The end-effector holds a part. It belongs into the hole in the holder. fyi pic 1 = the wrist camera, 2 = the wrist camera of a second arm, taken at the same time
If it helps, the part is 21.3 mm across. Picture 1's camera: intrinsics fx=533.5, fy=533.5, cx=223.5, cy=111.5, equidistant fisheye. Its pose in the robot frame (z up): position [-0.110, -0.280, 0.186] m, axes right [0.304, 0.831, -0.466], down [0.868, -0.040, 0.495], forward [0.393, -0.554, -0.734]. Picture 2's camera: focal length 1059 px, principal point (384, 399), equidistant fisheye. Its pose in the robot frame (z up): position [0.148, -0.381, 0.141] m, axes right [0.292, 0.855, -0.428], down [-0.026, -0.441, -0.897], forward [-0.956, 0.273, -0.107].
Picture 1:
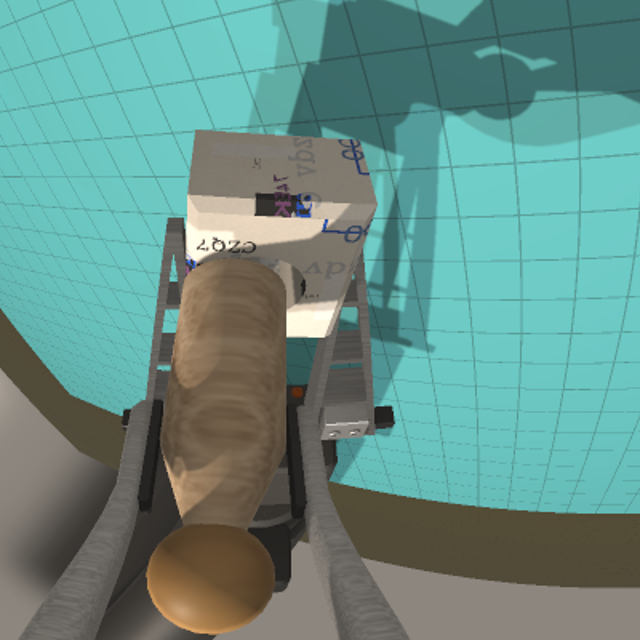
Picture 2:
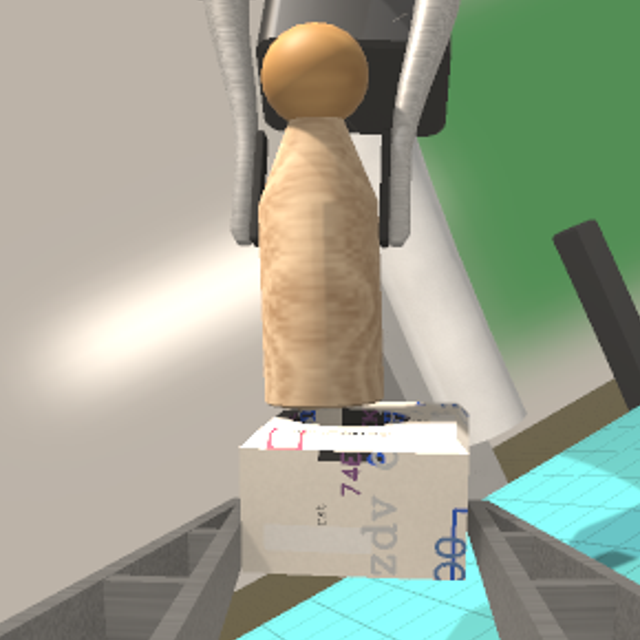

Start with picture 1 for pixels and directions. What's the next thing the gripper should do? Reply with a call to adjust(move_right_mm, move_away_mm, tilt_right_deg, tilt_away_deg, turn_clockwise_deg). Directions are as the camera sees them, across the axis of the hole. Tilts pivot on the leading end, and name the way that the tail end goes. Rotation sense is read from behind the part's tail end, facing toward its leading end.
adjust(4.4, 3.0, 2, 0, 0)
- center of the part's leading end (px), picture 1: (234, 289)
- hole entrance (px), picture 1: (255, 289)
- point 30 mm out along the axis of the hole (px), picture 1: (256, 416)
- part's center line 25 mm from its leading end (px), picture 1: (226, 396)
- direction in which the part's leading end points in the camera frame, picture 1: [0.07, -0.55, 0.83]
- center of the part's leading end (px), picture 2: (324, 401)
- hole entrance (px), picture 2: (349, 417)
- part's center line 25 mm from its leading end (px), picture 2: (320, 261)
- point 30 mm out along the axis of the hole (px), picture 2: (350, 246)
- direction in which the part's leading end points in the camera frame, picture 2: [0.03, 0.99, 0.12]
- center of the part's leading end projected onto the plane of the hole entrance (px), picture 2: (324, 414)
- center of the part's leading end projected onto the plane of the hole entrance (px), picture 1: (234, 280)
